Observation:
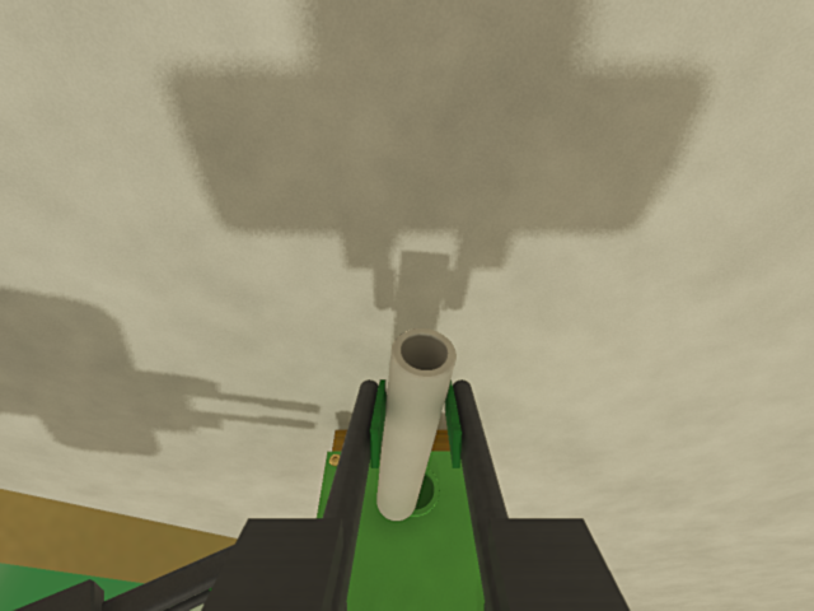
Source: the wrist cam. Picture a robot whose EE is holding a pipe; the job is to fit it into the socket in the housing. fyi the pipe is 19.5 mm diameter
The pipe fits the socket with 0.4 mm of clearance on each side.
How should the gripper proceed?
Tilt the pipe's tail end 5.7° left, pivoting on its tip. Shift the pipe 9.1 mm right and 5.8 mm away from the camera. Then guide it straight in.
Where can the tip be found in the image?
(396, 499)
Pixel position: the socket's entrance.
(414, 488)
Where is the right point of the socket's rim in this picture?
(434, 487)
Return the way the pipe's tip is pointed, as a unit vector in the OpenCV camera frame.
[-0.10, 0.72, 0.69]
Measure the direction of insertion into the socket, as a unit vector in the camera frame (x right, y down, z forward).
[0.00, 0.72, 0.70]
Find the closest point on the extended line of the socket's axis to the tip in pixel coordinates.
(414, 486)
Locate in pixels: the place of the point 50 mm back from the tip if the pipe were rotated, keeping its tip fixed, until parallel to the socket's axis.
(393, 453)
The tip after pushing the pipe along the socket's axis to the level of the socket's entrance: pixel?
(396, 501)
